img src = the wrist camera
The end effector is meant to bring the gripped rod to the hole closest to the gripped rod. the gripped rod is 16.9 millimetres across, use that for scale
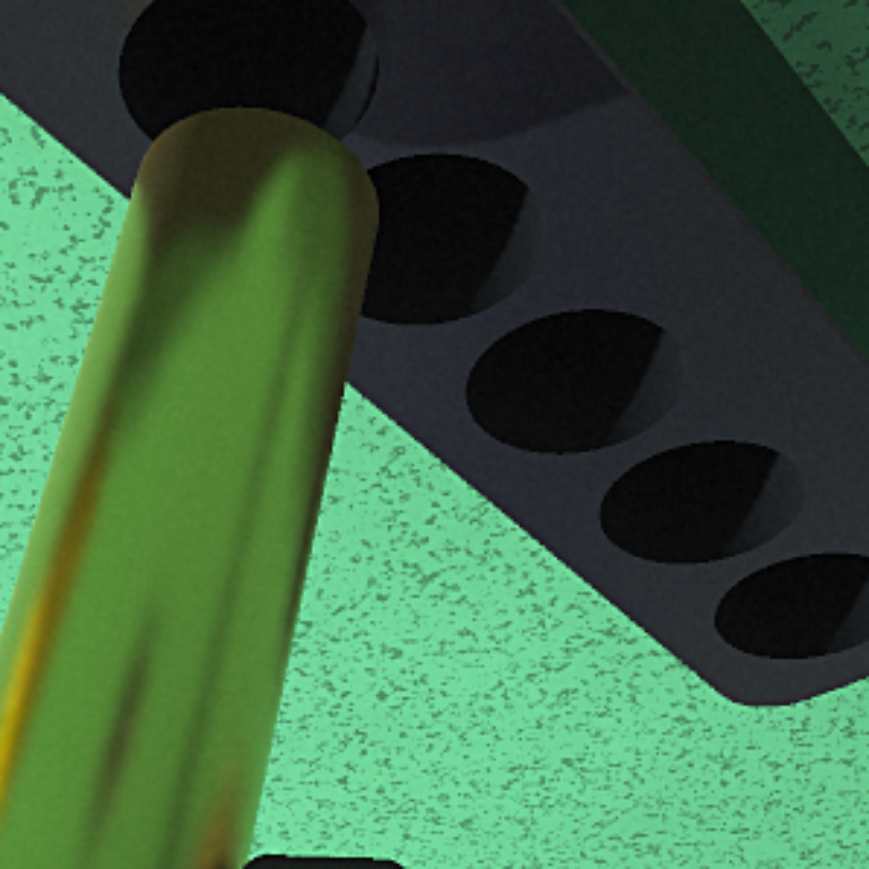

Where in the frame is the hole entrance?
(248, 75)

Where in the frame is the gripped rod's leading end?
(256, 204)

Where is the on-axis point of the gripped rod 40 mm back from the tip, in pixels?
(136, 685)

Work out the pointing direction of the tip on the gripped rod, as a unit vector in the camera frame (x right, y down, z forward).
[0.20, -0.83, 0.52]

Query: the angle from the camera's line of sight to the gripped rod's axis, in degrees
44°

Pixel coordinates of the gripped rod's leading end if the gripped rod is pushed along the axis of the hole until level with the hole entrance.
(255, 120)

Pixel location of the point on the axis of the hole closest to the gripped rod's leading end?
(249, 160)

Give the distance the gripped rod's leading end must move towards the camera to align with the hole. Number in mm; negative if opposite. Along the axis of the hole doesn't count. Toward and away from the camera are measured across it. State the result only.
4

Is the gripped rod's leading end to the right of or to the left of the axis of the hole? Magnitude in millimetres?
0 mm

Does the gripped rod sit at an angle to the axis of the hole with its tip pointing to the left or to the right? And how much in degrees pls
Right, 11°

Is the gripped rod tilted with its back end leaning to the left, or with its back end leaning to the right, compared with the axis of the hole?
Left

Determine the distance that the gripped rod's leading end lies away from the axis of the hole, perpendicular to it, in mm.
4 mm
